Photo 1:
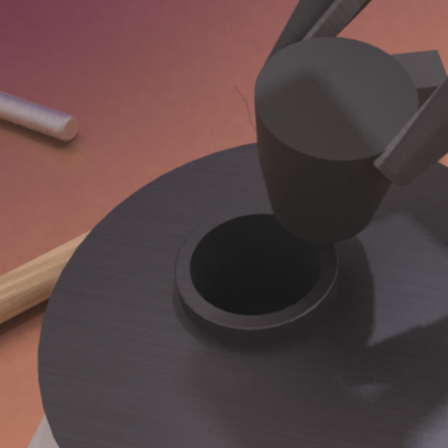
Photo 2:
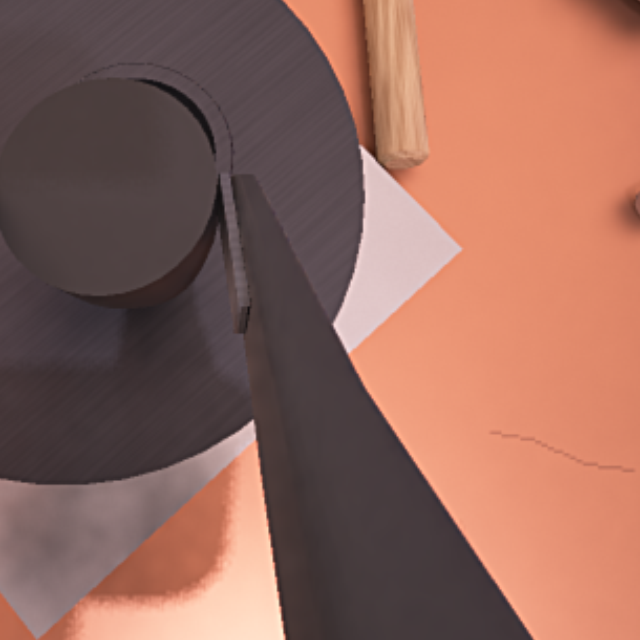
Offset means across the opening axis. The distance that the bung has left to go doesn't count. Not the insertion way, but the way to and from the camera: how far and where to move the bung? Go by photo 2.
21 mm farther from the camera

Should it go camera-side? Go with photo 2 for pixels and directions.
No.

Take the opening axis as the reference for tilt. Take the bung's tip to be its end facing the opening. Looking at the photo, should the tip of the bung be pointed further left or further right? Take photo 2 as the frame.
It should be pointed further left.

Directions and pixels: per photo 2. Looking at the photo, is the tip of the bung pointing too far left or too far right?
It's pointing too far right.

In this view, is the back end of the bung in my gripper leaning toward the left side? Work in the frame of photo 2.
Yes

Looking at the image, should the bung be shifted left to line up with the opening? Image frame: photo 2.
Yes

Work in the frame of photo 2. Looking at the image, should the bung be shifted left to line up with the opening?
Yes
